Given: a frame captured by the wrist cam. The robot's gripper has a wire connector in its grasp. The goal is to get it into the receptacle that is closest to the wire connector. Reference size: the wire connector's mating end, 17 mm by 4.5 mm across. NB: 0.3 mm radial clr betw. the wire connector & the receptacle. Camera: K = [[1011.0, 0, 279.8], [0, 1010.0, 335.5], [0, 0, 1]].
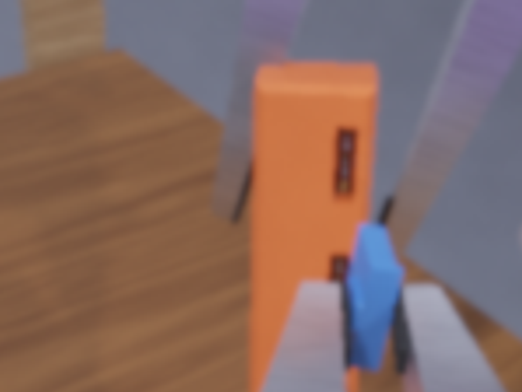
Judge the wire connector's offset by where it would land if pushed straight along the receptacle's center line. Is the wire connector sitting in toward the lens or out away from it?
out
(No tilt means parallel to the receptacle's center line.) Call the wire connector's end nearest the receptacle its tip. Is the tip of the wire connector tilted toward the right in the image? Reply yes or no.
no
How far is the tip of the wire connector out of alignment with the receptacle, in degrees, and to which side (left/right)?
6 degrees, left
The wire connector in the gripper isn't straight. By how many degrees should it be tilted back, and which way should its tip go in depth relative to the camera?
5°, tip away from the camera
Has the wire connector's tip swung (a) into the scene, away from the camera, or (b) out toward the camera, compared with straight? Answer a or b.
b
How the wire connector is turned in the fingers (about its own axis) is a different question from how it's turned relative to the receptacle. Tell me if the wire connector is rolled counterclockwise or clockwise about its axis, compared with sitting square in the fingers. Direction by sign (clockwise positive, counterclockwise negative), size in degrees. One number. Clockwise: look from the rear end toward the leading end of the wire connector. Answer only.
+8
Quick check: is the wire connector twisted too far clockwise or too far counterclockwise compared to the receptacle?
clockwise
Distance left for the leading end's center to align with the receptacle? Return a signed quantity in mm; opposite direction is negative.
+3.2
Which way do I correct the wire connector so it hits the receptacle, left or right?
left
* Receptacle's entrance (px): (345, 165)
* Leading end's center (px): (362, 268)
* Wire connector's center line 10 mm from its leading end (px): (368, 295)
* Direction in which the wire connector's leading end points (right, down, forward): [-0.04, -0.51, 0.86]
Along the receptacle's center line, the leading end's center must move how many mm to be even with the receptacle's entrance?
Can't tell exactly at this size: roughly 49 to 73 mm. A closer look would settle it.
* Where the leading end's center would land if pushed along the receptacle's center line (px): (359, 174)
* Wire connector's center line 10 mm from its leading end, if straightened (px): (363, 290)
